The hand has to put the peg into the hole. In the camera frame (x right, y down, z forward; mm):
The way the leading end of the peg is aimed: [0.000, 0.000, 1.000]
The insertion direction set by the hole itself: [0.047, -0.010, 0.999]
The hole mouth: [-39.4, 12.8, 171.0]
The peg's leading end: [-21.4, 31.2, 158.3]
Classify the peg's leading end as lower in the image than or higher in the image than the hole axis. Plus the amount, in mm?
lower, 18.2 mm
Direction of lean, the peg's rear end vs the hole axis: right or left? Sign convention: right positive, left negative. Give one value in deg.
+3
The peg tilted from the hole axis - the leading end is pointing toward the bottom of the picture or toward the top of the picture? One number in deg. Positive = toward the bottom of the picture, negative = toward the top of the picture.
+1
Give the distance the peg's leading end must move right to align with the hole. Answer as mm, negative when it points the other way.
-18.6
